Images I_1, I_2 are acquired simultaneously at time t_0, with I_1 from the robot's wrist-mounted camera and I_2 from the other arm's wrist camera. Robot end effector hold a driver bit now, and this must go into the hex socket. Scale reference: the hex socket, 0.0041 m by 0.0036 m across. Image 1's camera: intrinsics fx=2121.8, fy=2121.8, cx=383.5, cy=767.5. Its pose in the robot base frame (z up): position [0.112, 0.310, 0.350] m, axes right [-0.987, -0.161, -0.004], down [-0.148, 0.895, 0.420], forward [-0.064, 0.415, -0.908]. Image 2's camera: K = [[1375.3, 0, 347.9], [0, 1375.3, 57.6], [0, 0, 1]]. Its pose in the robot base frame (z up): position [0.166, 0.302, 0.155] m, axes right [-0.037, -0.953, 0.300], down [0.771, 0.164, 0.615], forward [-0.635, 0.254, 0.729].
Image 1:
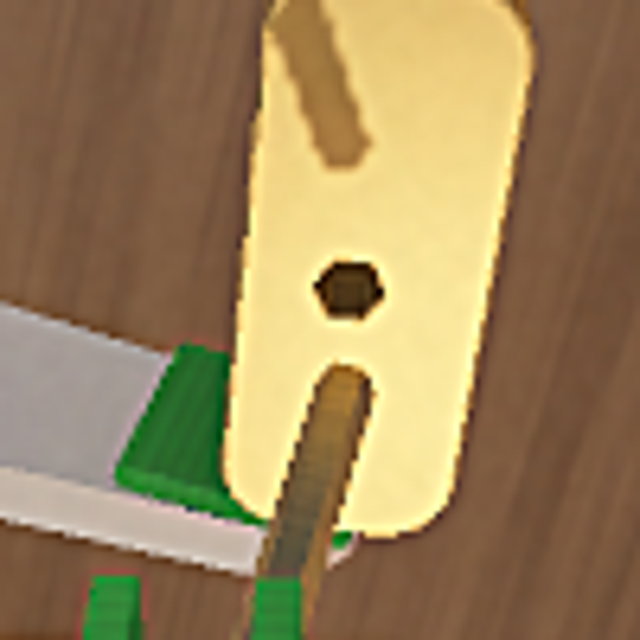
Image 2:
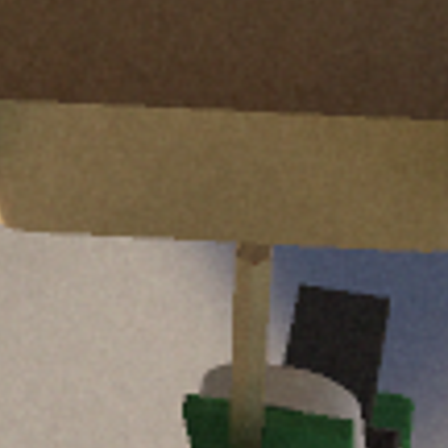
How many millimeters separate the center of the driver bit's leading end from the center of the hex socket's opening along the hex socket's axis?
12 mm
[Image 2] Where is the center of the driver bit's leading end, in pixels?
[253, 247]
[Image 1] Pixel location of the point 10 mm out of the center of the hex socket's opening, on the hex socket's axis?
[346, 386]
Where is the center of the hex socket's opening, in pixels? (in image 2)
[227, 163]
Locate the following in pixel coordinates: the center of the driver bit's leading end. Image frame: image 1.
[346, 385]
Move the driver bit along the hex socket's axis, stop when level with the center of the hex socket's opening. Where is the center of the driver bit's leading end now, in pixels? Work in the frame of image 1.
[350, 272]
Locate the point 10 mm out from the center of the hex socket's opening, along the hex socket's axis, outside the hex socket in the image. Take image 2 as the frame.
[236, 234]
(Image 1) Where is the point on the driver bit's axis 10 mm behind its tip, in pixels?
[310, 500]
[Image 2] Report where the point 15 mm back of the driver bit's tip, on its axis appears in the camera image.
[249, 356]
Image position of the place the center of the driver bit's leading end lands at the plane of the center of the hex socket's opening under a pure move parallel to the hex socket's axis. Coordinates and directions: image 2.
[244, 165]
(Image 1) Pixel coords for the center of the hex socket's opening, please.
[349, 291]
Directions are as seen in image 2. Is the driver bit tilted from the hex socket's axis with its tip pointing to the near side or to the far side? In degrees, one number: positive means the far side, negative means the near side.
8
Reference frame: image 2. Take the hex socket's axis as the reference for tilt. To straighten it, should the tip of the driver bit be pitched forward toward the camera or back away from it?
The tip should be pitched forward toward the camera.
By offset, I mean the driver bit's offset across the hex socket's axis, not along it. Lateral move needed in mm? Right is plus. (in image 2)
-1 mm
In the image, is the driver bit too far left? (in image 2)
No
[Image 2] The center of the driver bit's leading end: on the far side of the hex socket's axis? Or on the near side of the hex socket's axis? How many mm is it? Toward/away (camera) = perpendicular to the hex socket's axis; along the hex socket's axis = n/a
0 mm
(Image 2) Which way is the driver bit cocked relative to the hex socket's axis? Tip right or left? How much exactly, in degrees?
5 degrees right
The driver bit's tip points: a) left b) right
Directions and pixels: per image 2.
b
